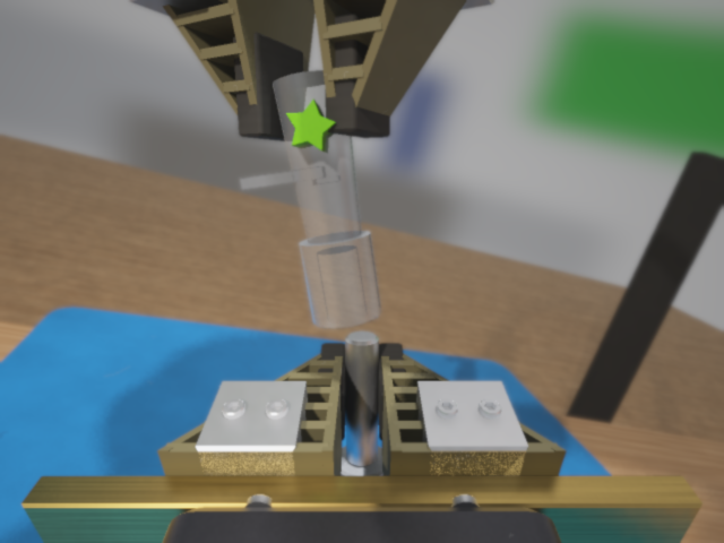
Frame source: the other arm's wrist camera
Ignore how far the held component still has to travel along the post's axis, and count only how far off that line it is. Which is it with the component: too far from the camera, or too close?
Too close to the camera, 6 mm.

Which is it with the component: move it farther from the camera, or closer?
Move it farther from the camera, 6 mm.

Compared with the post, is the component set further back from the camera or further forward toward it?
Further forward

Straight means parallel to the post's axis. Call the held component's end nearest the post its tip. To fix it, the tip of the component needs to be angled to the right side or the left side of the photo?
It needs to be angled to the left side.

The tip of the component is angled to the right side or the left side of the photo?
It is angled to the right side.

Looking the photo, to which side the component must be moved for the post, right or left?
Right
